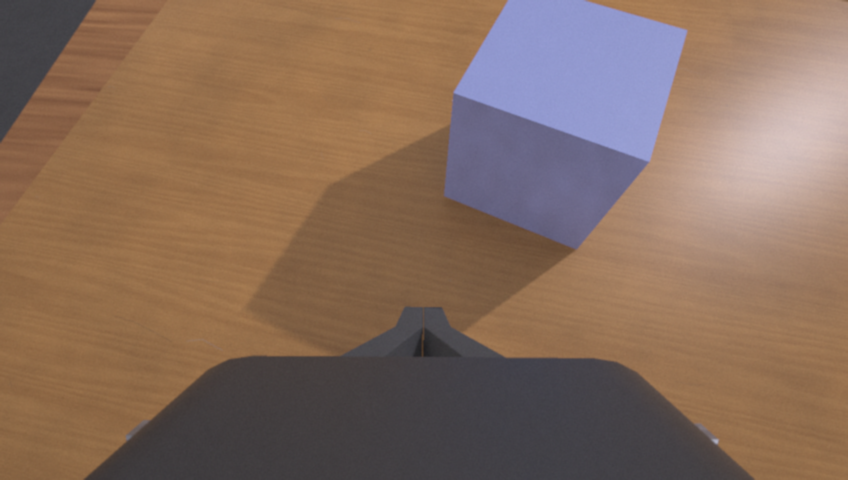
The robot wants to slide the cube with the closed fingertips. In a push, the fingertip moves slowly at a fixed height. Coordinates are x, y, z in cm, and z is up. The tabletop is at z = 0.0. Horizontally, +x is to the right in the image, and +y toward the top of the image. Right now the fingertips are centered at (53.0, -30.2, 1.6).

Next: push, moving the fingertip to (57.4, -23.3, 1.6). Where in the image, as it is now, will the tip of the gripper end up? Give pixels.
(521, 175)

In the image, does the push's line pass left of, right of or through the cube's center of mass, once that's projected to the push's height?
Through it

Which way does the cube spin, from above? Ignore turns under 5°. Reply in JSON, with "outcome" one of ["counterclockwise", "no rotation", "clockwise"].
{"outcome": "no rotation"}

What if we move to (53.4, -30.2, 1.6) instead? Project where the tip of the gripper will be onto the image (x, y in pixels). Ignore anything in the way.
(432, 330)

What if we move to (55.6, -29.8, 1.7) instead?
(491, 318)
